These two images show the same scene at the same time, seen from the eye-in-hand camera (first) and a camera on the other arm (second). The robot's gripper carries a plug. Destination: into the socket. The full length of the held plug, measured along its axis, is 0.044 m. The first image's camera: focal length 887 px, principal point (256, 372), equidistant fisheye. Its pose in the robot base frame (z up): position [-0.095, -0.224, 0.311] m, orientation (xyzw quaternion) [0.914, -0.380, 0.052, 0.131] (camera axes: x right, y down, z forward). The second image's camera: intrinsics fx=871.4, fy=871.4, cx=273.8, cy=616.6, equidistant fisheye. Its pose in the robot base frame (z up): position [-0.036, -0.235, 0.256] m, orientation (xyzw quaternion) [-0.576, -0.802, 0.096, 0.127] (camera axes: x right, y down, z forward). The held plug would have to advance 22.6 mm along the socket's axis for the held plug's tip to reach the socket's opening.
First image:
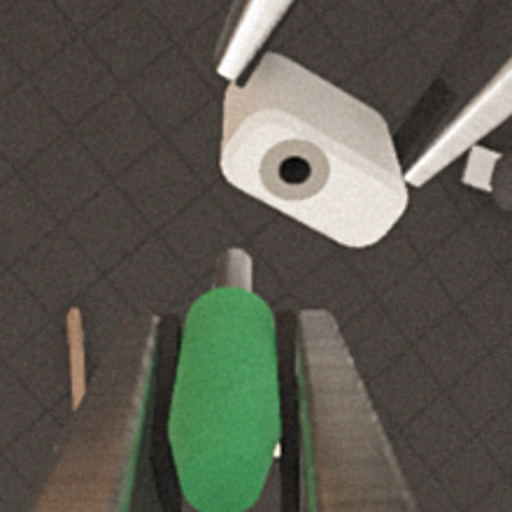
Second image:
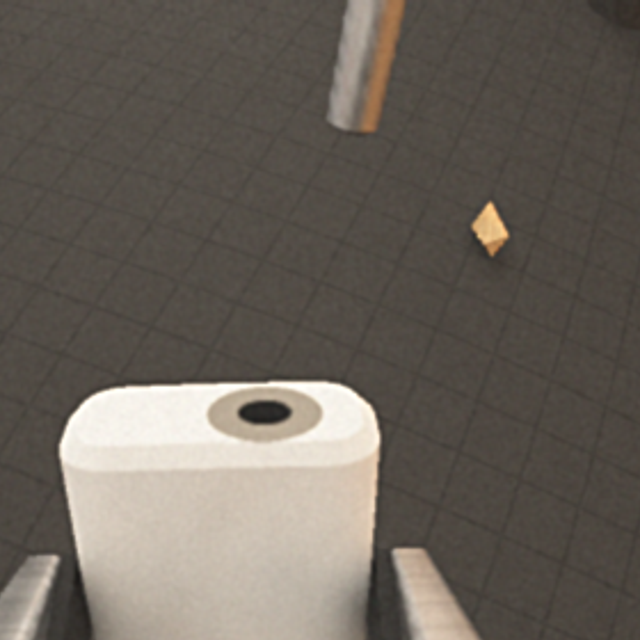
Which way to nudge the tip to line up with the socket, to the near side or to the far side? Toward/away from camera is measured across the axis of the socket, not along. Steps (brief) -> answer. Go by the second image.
The second image: tip at (351, 128), socket at (264, 412)
The first image: tip at (233, 263), socket at (294, 170)
Let g be the gap along the axis, d the offset away from the second image's camera, and s the offset to the right in the second image
s ≈ 6.6 mm
In the second image it looks 21.7 mm out along the axis: 0.88 g + 0.47 d - 0.02 s = 21.7
In the first image it looks -7.7 mm across the axis (right is positive): -0.65 d - 0.76 s = -7.7
Solving: g = 22.6 mm, d = 4.1 mm
So: Near side
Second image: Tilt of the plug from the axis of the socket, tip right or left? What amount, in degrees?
Left, 8°
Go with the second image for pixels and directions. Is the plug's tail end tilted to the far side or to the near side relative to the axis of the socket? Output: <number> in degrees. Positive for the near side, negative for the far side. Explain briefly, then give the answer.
If it were straight, the plug would be seen about 80° from end-on
It's seen about 69° from end-on
Its tail end leans 80 - 69 = 11° to the near side, so its tip points to the far side
So: 11
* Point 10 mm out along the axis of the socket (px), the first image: (298, 208)
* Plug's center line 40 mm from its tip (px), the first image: (223, 453)
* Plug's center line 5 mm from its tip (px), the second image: (363, 68)
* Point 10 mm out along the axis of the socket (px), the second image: (262, 298)
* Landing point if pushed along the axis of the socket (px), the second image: (344, 390)
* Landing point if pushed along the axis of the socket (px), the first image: (236, 168)
